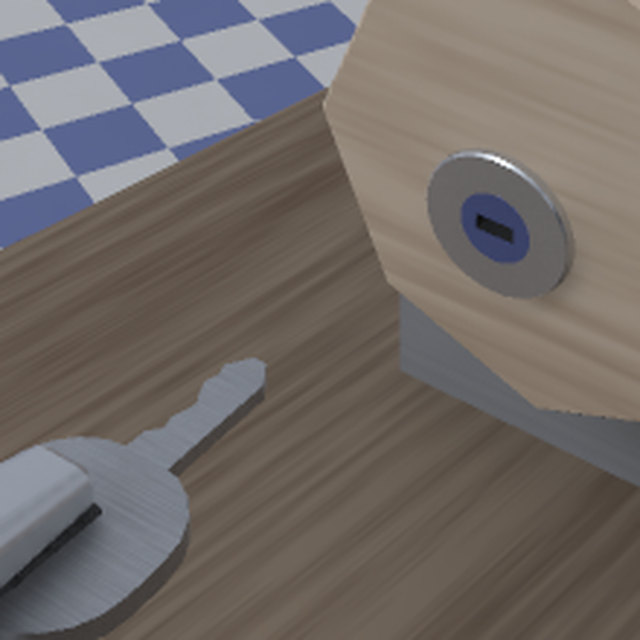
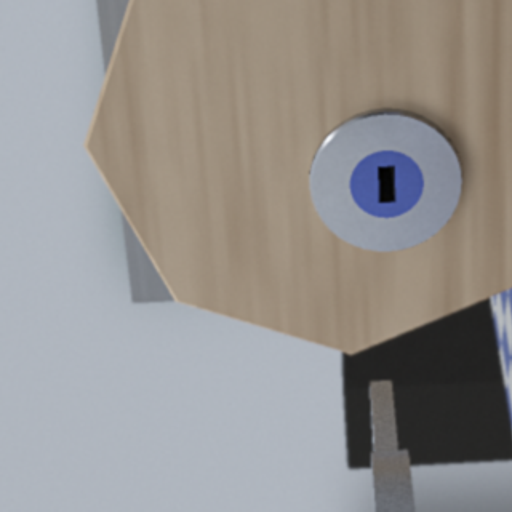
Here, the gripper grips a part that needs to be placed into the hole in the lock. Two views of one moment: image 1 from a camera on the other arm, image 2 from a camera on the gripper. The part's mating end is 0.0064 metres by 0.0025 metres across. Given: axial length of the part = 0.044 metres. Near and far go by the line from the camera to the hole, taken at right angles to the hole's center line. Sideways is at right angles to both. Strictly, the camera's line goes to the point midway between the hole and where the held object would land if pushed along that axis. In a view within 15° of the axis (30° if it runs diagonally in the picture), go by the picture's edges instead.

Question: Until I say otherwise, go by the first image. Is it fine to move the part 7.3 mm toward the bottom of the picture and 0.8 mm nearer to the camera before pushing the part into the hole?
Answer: Yes. It's already straight, so go ahead.
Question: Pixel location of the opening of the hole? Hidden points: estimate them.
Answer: (494, 228)
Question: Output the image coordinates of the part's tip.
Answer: (260, 367)
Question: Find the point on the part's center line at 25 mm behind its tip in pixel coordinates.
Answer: (109, 498)
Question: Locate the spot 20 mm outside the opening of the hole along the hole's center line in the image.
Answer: (414, 302)
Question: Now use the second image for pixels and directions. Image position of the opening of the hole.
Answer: (386, 184)
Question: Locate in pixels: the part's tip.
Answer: (380, 387)
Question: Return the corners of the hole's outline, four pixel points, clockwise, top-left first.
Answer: (377, 166), (395, 165), (395, 202), (378, 203)
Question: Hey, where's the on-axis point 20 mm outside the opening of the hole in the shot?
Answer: (394, 244)
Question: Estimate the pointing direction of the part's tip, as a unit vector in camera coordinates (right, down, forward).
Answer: [-0.04, -0.29, 0.96]
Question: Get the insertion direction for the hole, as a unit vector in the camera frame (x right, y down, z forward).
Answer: [-0.04, -0.29, 0.96]
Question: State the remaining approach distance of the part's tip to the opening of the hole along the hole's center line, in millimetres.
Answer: 43.8 mm
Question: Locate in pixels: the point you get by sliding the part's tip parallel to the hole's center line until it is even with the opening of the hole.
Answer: (367, 220)
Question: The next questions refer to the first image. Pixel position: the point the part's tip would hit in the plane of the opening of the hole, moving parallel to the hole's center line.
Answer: (459, 195)
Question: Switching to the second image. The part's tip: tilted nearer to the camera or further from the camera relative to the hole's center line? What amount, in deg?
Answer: 0.0°
